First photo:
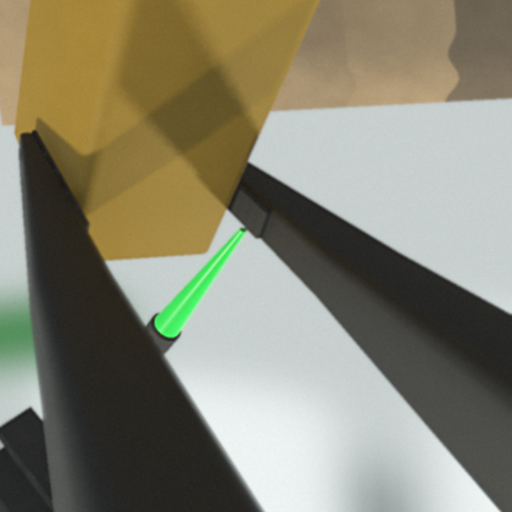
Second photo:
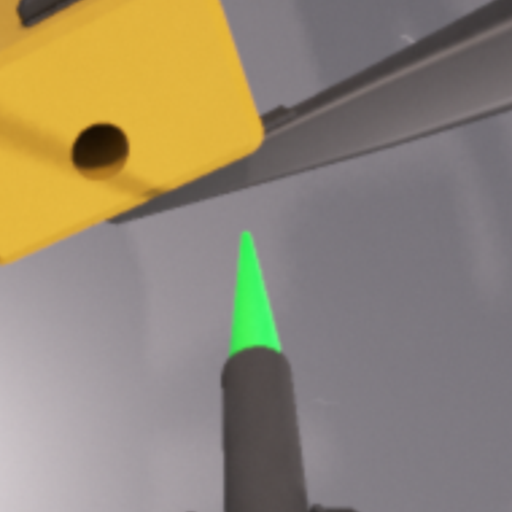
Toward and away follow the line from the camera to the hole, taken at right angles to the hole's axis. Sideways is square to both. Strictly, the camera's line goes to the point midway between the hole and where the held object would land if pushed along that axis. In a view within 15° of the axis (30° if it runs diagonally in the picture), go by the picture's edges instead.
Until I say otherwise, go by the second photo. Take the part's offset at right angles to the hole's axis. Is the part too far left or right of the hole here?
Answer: right
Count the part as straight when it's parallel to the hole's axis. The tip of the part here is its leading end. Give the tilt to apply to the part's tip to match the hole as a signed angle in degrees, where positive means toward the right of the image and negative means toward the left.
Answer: -9°
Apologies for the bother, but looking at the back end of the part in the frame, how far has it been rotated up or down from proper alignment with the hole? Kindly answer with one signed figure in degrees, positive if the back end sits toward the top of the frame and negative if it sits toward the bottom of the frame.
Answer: -5°
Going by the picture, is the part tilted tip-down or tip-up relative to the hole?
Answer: tip-up
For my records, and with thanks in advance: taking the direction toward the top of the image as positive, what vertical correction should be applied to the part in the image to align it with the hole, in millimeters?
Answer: +12.5 mm
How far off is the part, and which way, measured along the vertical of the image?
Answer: 12.5 mm toward the bottom
